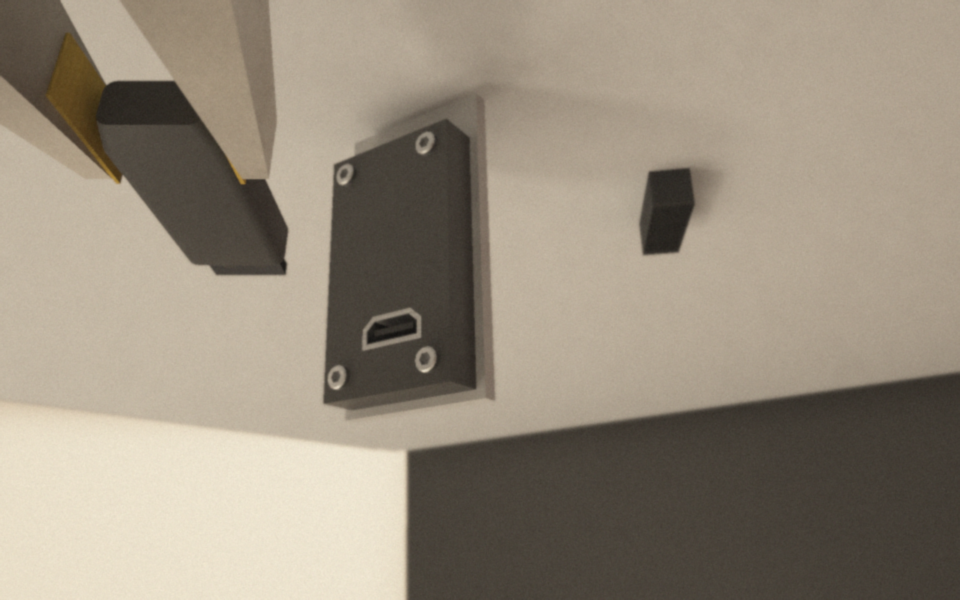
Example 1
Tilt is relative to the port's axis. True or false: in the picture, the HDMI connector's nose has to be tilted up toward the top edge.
True
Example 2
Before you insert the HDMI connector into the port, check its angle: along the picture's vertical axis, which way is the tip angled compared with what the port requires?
Down
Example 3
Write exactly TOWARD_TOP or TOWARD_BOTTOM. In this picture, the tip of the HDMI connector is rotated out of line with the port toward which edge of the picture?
TOWARD_BOTTOM
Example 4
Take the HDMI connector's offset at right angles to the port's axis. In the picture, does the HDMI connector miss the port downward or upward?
It misses upward in the picture.
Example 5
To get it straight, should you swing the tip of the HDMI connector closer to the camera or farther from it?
closer
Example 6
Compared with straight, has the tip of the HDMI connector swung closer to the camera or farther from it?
farther
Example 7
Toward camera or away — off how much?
11.1 mm away from the camera.
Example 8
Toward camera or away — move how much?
11.1 mm toward the camera.
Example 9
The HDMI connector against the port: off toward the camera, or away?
away
